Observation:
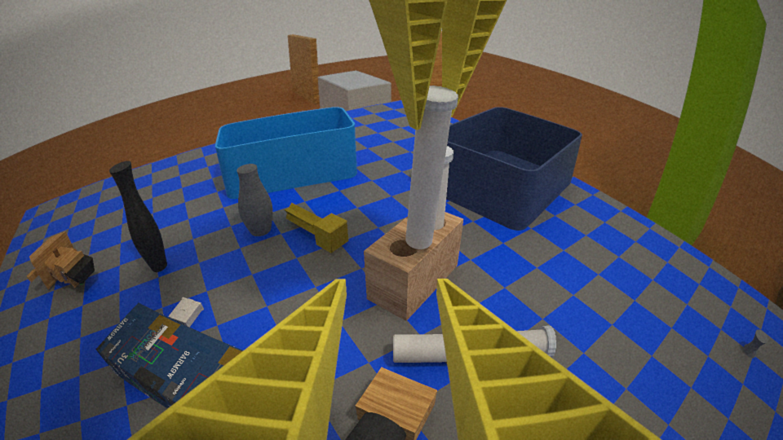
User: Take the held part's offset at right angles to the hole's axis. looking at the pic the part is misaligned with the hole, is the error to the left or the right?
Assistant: to the right

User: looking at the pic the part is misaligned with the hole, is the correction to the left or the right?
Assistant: to the left

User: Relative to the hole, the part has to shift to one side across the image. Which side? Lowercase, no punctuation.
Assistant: left

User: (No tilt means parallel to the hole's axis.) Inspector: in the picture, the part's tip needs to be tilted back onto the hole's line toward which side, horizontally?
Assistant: Right

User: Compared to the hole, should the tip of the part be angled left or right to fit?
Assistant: Right.

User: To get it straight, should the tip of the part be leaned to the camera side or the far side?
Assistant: Lean it 7° to the camera side.

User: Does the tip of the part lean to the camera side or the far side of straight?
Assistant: It leans to the far side, by 7°.
